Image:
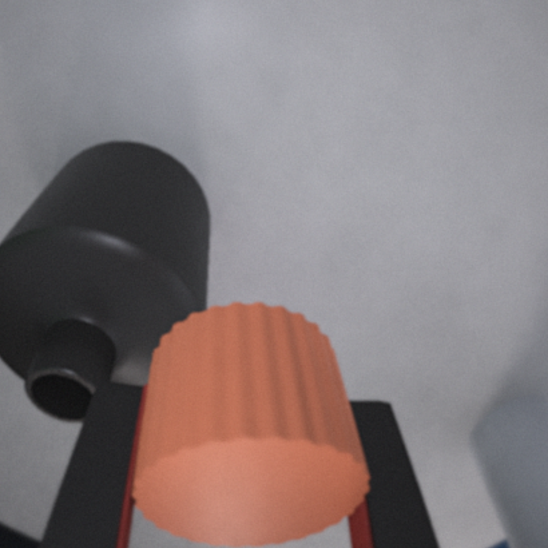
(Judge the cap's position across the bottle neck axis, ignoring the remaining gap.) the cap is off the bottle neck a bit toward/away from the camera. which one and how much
toward, 45.5 mm
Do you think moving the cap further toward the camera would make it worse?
Yes
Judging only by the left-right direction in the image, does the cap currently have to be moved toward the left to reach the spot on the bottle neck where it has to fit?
Yes
